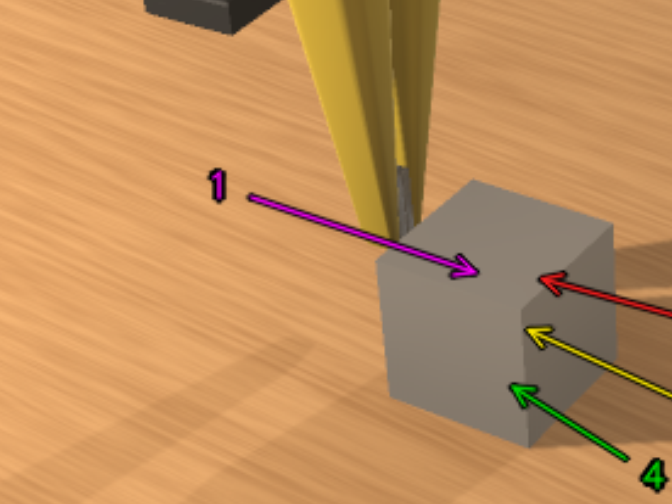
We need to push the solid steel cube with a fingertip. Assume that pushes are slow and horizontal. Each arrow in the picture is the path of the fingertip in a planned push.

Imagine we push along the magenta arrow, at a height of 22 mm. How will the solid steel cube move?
It slides along with almost no turn.
